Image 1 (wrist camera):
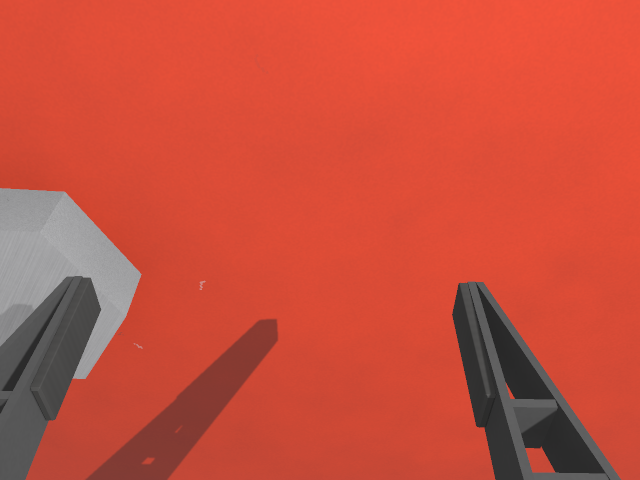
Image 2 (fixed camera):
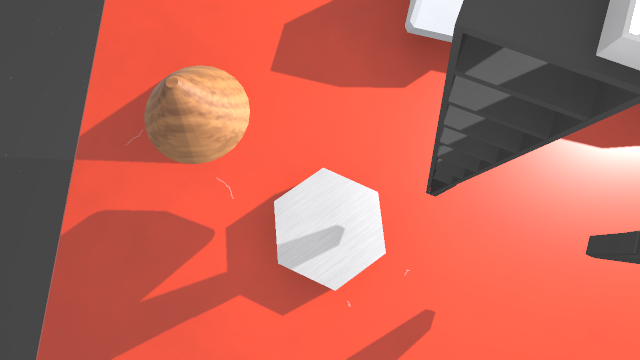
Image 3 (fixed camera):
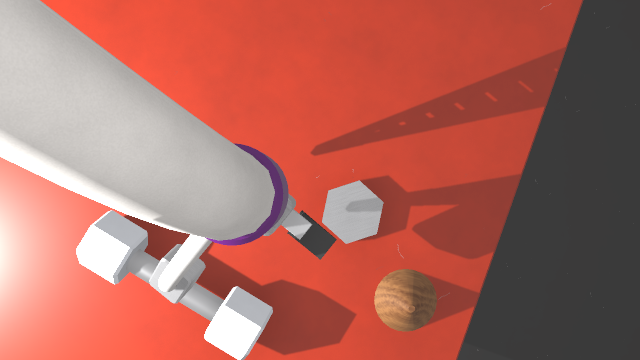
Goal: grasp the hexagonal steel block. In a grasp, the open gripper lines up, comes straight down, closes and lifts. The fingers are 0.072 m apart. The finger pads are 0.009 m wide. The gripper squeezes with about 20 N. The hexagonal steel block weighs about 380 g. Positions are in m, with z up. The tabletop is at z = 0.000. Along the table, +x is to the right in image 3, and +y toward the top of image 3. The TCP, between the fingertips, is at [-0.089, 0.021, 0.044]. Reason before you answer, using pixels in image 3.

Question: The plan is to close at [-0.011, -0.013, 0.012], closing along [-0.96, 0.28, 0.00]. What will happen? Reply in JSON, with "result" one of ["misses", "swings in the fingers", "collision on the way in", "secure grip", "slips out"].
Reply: Open fingertips: [315, 212] and [382, 232]
Their height above the table: 0.012 m
Way in: clear.
The fingers overlap it by 0.006 m from their tips.
Width at the pads: 0.057 m
Once gripped, the pads press on it head-on.
Weight: about 380 g
Center of mass: [352, 211], 0.012 m horizontally from the middle of where it's gripped
The pads can hold that.
Answer: {"result": "secure grip"}
